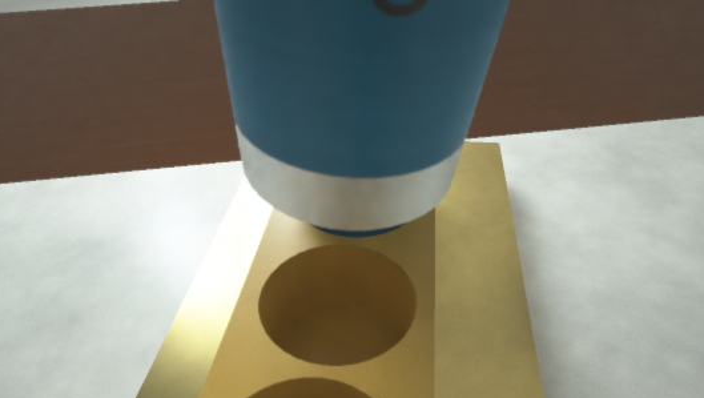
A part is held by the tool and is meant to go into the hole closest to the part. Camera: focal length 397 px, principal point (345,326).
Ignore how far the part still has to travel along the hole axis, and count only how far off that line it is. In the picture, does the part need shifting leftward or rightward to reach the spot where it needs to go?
It needs shifting leftward.
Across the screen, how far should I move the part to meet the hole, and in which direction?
4.3 mm to the left
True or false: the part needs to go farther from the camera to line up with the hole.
False
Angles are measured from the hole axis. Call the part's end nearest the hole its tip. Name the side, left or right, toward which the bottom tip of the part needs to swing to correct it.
right
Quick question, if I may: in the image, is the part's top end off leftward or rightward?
It is off 5° rightward.
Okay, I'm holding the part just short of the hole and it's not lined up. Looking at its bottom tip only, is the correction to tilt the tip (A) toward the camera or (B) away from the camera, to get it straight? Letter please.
A
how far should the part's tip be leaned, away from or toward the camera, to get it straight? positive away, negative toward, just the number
-2°
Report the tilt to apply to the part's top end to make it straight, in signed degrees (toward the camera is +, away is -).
-2°
